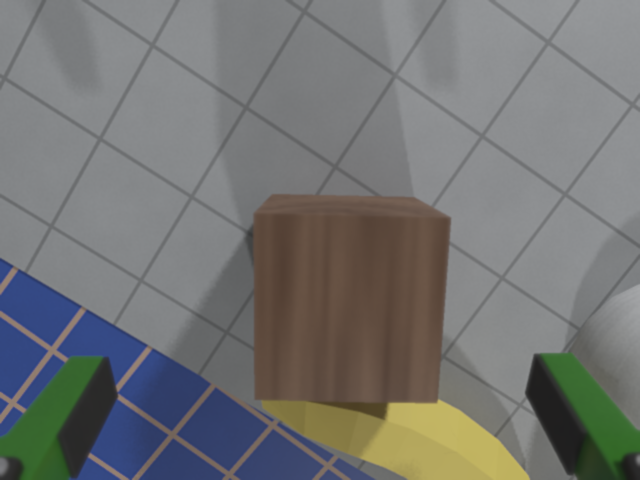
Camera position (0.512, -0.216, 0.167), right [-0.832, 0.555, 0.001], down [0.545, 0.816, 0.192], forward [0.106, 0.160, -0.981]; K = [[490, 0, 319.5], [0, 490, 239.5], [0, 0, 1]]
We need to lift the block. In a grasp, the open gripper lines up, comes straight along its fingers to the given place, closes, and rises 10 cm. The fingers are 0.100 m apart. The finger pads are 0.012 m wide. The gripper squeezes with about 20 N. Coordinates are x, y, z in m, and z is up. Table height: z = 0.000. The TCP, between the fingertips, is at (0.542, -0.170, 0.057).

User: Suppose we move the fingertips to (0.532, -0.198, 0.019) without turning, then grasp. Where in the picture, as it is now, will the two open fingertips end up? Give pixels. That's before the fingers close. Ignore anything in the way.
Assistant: (135, 230) and (460, 228)

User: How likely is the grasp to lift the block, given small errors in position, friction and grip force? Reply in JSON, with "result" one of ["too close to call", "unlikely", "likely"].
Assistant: {"result": "likely"}

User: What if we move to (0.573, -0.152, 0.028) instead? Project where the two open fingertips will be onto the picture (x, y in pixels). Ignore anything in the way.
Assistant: (111, 426) and (430, 424)
